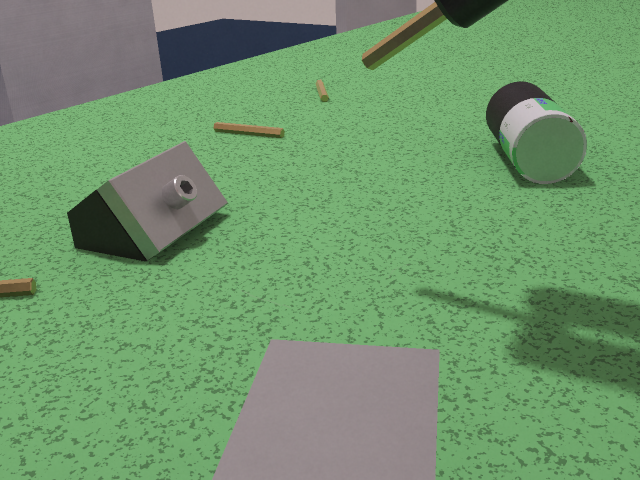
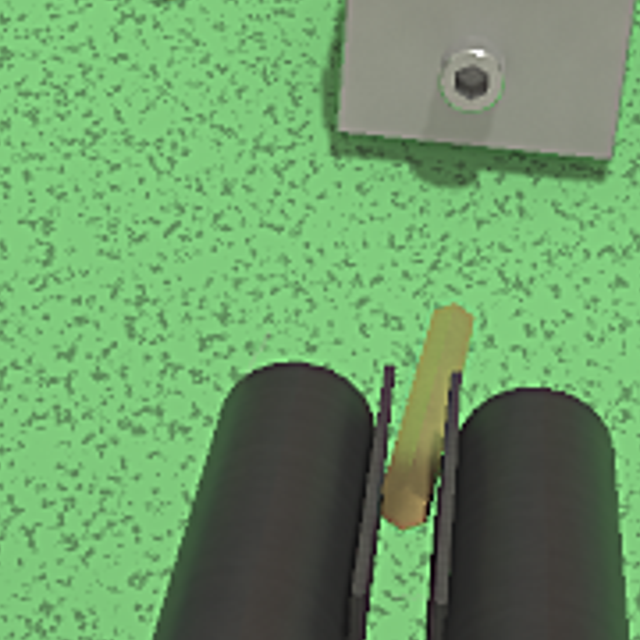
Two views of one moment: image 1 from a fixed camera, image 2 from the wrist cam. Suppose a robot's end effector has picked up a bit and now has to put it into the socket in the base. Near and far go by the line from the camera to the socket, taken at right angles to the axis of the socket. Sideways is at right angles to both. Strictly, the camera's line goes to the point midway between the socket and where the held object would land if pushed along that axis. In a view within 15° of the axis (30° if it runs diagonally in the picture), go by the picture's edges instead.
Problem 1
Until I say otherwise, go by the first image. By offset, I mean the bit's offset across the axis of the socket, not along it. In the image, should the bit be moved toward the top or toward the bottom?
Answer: Top

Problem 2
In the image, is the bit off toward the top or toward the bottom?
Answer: Bottom

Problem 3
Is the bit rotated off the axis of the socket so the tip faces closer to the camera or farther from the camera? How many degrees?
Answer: Farther, 4.5 degrees

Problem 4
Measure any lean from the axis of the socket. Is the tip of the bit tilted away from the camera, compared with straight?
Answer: Yes

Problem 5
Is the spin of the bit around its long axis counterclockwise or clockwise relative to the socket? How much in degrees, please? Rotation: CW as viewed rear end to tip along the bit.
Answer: 0.0 degrees

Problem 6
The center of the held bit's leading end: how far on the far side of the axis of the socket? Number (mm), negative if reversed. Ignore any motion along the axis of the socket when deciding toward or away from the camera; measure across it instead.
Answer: 0
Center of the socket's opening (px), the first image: (186, 187)
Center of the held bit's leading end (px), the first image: (366, 62)
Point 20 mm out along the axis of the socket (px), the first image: (228, 157)
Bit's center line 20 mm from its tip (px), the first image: (430, 17)
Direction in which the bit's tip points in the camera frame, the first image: [-0.69, 0.36, 0.63]
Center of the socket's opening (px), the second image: (471, 82)
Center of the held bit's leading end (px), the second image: (453, 322)
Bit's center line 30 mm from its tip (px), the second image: (414, 470)
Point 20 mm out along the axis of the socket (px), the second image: (467, 134)
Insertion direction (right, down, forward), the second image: [0.08, -0.45, 0.89]
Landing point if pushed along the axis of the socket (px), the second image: (471, 87)
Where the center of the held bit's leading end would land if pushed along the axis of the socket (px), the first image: (188, 189)

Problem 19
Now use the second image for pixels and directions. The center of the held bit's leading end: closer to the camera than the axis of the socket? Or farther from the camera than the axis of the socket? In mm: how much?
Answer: Farther, 1 mm
